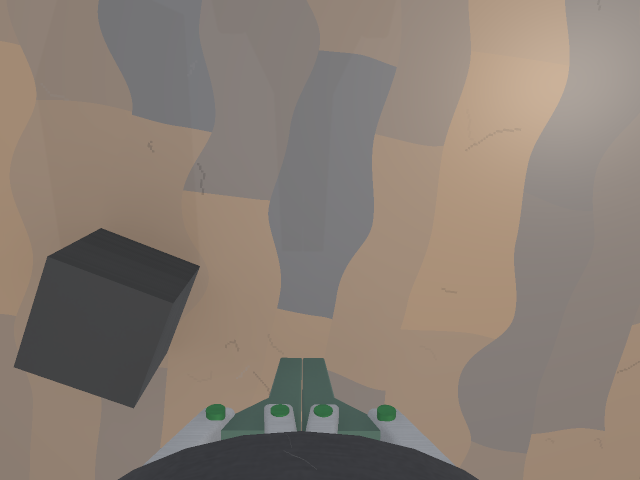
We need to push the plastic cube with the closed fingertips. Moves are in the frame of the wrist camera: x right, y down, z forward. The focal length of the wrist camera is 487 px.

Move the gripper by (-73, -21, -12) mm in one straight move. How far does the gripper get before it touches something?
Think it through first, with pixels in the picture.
Path of the gripper's tip: (301, 386) to (40, 323)
Height above the table: 21 mm to 26 mm
After 33 mm, a finger hits the plastic cube at (155, 349).
Answer: About 33 mm
